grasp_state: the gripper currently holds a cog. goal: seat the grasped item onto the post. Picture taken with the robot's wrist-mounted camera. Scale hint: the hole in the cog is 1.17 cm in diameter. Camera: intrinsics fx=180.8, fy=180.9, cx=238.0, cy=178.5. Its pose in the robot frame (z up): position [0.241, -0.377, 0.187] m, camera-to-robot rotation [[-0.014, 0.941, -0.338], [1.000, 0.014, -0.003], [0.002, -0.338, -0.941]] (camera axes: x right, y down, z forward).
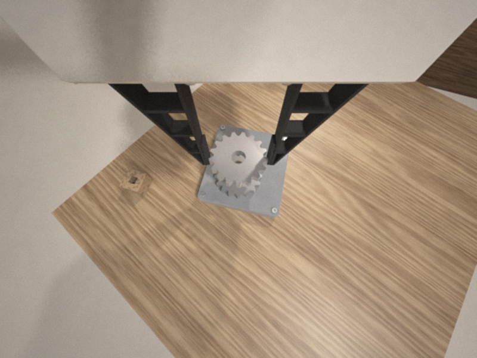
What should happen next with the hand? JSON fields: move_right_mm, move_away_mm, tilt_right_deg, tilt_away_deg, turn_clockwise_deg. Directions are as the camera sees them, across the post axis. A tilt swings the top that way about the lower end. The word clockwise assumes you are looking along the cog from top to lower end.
{"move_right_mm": 0.0, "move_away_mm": 0.0, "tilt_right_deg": 0, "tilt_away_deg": 0, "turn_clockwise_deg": 0}

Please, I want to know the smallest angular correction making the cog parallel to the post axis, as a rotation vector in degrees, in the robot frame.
[0, 0, 0]

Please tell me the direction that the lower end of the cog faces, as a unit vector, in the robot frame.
[0.01, 0.00, -1.00]

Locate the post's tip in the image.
(238, 164)

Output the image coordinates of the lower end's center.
(238, 160)

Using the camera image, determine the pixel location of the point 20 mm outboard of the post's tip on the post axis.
(238, 154)

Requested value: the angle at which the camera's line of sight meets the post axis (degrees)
24

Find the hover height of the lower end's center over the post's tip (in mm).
8

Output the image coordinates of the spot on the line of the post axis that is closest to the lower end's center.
(238, 160)

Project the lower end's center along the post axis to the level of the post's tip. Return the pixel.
(238, 164)
